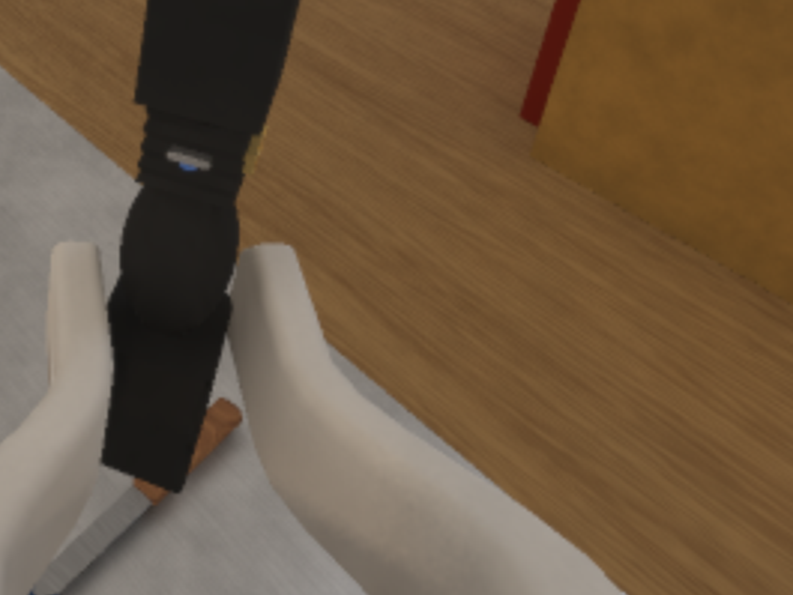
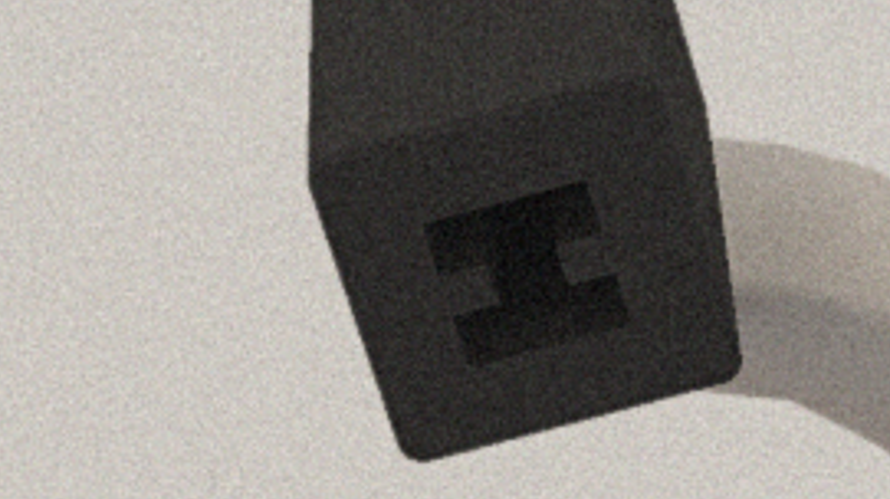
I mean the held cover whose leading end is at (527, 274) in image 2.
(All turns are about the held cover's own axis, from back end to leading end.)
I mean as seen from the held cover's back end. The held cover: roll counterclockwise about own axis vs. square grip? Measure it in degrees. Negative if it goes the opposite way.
-24
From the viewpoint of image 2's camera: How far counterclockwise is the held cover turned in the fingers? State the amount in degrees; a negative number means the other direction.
24
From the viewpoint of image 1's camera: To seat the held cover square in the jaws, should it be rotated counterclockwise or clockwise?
counterclockwise
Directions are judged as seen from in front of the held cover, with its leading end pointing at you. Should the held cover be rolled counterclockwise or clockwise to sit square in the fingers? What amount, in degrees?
clockwise, 24°
